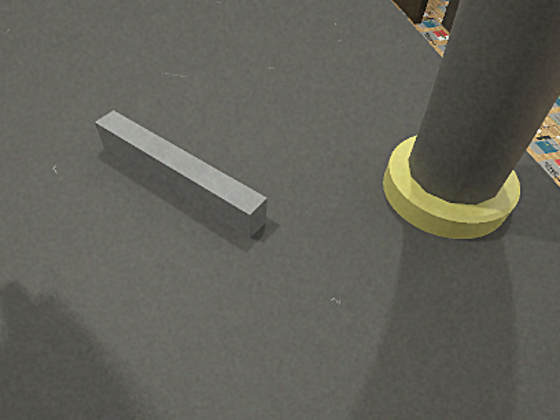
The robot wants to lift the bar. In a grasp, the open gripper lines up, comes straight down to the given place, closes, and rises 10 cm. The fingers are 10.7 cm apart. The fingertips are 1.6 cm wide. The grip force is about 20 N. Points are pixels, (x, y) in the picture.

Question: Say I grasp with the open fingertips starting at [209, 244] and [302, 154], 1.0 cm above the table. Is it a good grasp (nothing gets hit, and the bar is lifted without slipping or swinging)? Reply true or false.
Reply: true
